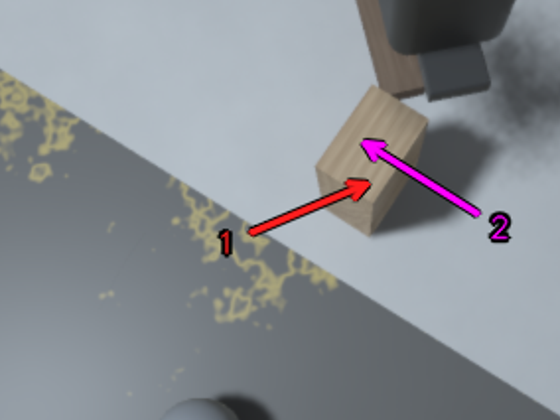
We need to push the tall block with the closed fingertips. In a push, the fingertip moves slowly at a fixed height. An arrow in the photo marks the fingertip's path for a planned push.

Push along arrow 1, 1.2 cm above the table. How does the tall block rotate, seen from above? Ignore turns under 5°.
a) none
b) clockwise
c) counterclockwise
a
